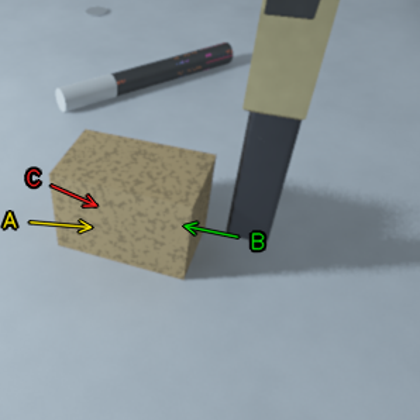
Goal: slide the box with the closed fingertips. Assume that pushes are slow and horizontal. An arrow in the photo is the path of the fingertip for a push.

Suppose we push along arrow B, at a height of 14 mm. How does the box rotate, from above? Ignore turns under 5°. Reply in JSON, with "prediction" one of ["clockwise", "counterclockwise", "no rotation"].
{"prediction": "no rotation"}
